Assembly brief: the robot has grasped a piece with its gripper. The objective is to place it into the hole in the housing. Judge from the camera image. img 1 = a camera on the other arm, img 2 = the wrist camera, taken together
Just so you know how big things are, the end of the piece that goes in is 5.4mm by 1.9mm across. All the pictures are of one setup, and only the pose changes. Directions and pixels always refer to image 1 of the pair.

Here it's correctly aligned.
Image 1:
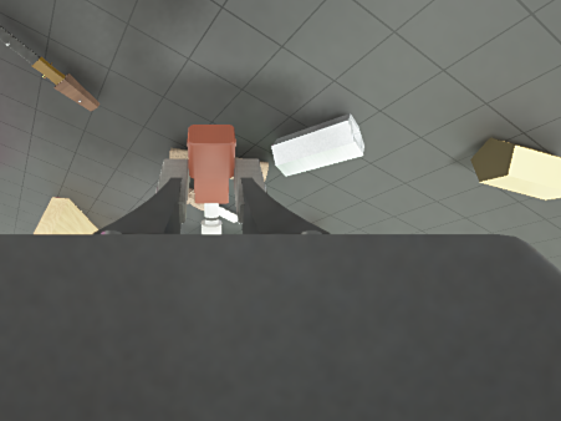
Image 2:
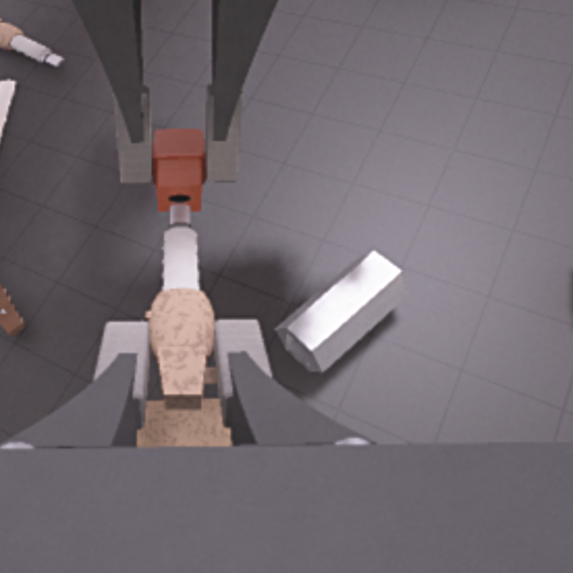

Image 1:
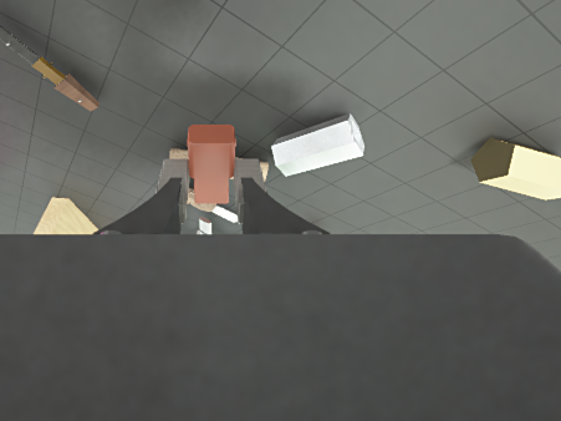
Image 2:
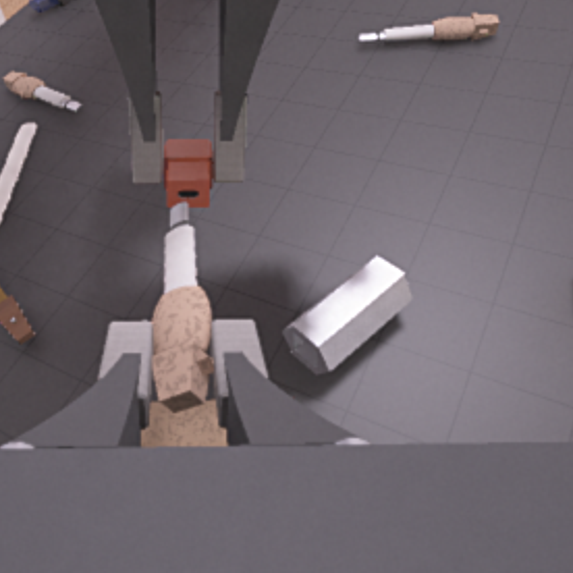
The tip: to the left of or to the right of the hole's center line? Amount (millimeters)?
left, 2.5 mm
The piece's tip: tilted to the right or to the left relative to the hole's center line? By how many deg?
left, 1°
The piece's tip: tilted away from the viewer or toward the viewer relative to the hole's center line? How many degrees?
toward, 9°
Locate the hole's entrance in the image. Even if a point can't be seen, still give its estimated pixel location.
(211, 194)
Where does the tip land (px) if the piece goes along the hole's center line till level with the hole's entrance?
(204, 198)
